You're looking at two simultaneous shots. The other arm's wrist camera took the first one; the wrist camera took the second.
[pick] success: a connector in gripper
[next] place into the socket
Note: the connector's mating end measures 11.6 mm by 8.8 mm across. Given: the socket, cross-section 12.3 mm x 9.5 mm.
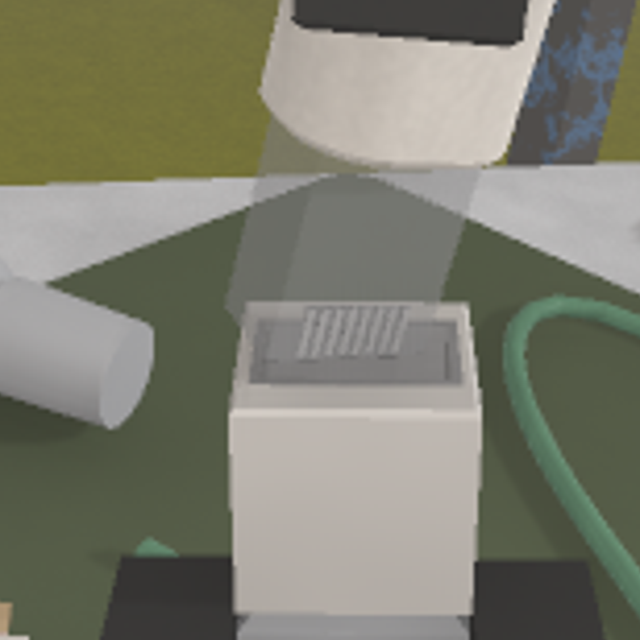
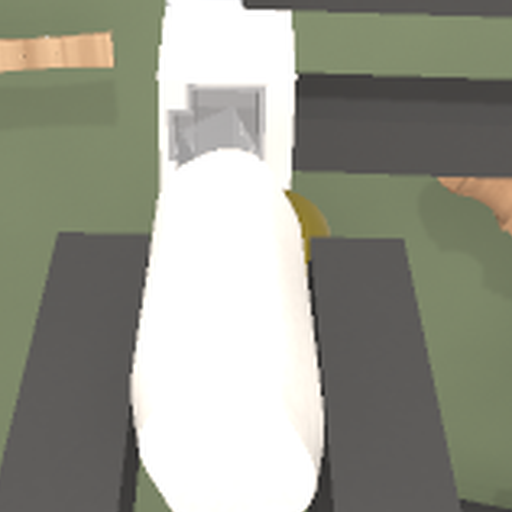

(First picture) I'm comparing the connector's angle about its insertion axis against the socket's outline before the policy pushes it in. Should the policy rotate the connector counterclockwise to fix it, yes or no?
No.

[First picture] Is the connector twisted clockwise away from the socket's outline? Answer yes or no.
No

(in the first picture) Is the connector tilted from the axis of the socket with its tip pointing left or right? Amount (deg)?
left, 14°

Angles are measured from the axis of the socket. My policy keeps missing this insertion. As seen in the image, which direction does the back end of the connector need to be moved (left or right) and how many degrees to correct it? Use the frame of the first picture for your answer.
Left, 14 degrees
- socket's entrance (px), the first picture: (356, 351)
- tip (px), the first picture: (323, 333)
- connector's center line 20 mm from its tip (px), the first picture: (402, 51)
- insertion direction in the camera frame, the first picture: [-0.01, 0.88, 0.47]
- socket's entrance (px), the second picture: (226, 135)
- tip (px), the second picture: (230, 159)
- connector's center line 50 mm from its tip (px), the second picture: (228, 428)
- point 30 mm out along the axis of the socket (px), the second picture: (222, 325)
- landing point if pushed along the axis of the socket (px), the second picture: (230, 151)
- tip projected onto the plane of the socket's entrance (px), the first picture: (323, 355)
